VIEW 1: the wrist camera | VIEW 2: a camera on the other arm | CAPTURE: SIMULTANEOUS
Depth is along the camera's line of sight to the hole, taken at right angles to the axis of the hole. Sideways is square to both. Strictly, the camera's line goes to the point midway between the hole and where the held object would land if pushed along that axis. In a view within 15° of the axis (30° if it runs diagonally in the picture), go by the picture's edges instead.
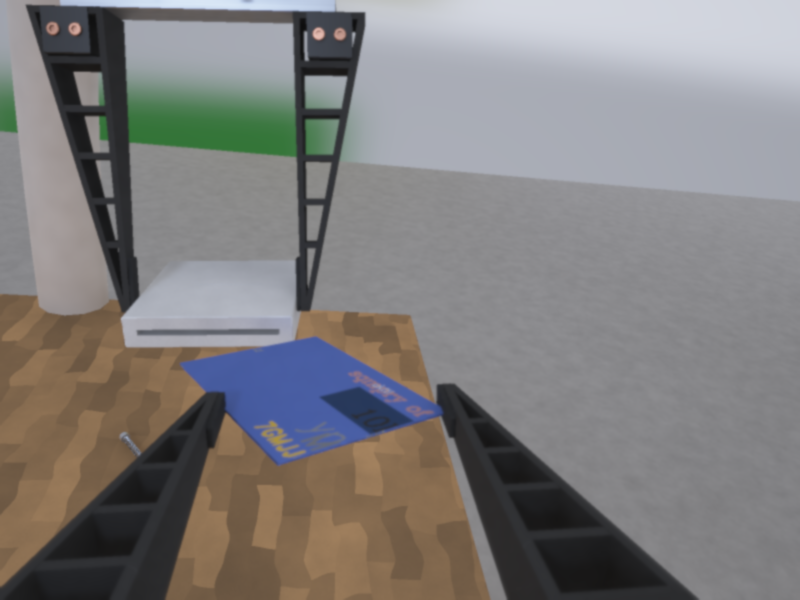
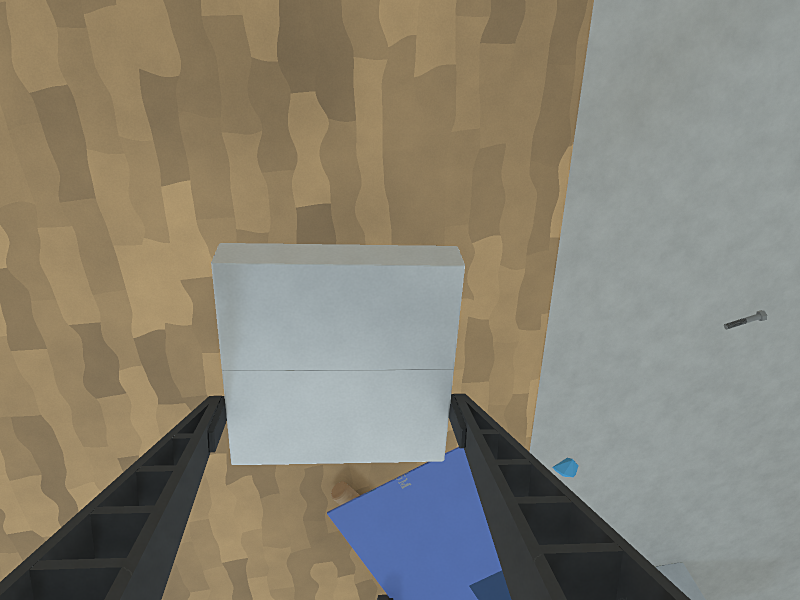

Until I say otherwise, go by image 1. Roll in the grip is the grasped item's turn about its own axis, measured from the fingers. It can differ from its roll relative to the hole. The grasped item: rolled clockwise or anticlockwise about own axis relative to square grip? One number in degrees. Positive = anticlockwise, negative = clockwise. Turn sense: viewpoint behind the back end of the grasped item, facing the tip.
1

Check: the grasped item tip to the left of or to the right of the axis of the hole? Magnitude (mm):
right, 17.7 mm

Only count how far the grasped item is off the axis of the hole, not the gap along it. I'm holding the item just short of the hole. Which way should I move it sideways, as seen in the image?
Left.

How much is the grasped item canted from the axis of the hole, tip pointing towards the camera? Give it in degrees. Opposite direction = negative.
-21

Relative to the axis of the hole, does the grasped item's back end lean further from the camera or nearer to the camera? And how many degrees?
nearer, 21°
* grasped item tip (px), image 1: (251, 349)
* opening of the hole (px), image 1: (208, 332)
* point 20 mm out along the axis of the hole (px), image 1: (196, 355)
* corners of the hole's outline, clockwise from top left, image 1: (136, 329), (279, 328), (279, 334), (137, 335)
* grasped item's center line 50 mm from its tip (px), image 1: (310, 393)
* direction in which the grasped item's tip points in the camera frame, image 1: [-0.56, -0.21, 0.80]
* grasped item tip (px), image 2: (396, 478)
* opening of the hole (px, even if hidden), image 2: (339, 449)
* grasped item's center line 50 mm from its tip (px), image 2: (462, 575)
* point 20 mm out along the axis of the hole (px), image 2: (339, 495)
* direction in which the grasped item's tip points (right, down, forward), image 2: [-0.48, -0.81, -0.35]
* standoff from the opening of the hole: 13.7 mm
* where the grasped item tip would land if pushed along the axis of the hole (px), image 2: (398, 446)
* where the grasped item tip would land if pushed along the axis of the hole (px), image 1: (257, 334)
